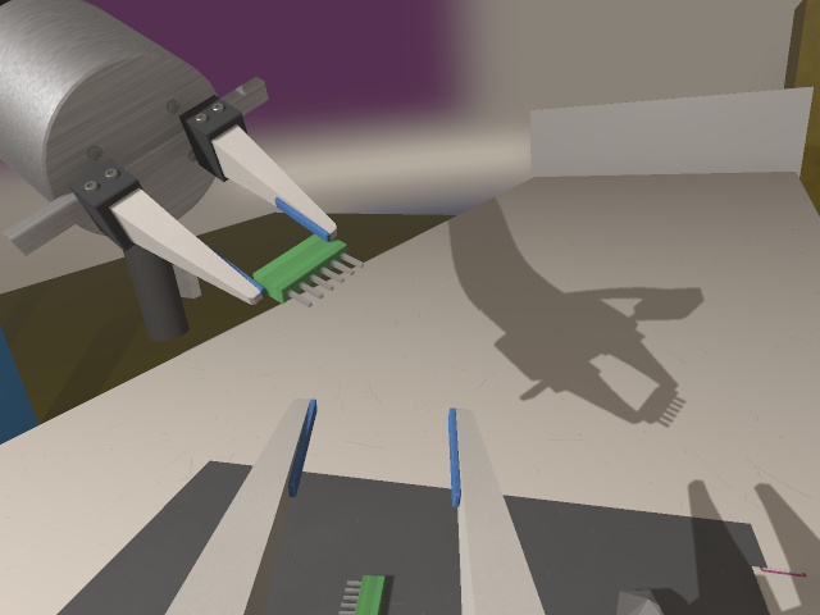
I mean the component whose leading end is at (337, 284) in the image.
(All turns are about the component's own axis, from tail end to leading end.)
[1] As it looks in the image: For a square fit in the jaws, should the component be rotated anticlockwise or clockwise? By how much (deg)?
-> 12 degrees anticlockwise
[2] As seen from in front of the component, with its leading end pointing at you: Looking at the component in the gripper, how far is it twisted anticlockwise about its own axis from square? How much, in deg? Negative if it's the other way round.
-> -12
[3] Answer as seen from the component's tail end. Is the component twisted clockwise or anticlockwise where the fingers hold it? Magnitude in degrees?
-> 12 degrees anticlockwise
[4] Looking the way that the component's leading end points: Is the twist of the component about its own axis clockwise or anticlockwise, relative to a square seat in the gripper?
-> anticlockwise
